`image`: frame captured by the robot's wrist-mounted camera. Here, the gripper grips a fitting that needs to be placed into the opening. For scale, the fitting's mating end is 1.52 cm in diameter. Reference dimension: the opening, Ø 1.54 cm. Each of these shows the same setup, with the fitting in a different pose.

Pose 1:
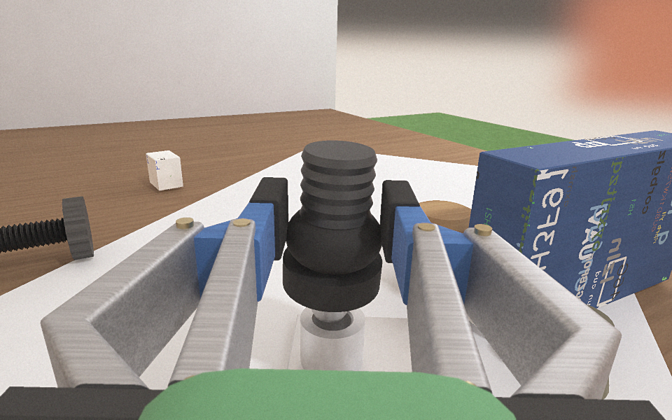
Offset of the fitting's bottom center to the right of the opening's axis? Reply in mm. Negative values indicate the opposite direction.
-2

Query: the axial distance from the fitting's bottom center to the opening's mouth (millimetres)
1 mm

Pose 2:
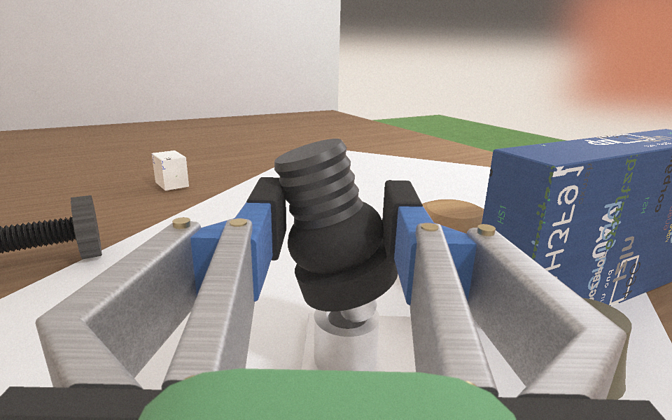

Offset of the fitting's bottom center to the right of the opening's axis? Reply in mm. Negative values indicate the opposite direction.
5

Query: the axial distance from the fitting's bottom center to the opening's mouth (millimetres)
2 mm

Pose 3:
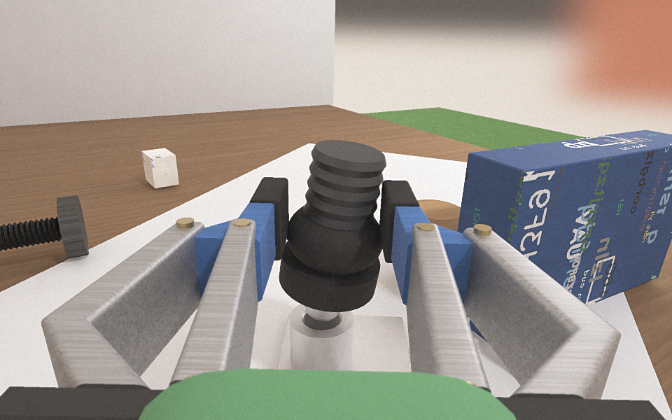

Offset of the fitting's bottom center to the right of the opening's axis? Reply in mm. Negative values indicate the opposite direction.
0

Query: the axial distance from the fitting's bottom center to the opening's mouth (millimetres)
3 mm

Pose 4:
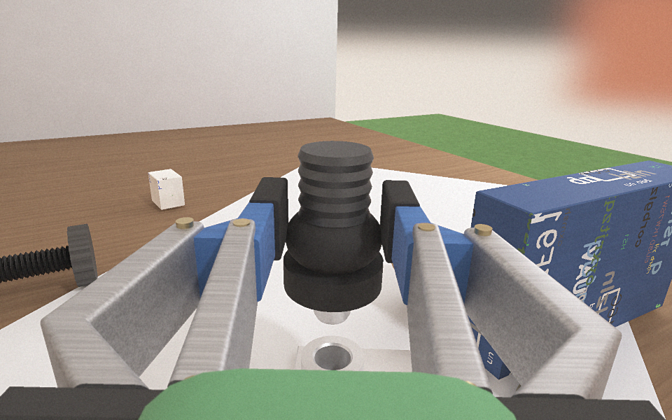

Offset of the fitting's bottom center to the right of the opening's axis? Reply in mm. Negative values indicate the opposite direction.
-1

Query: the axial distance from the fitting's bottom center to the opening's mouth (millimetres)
19 mm

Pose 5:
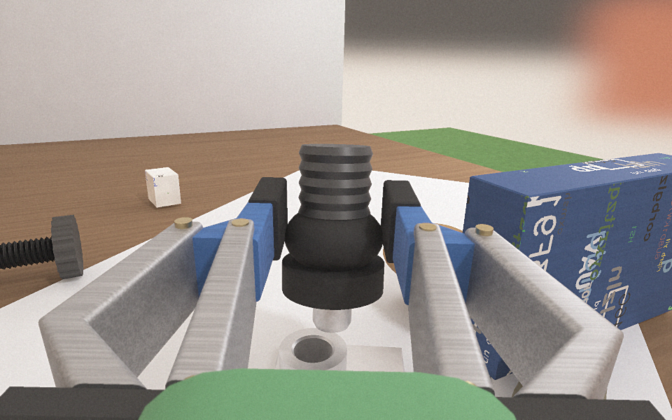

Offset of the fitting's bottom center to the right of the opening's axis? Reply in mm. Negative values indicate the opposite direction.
7

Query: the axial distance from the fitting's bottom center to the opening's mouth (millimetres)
10 mm
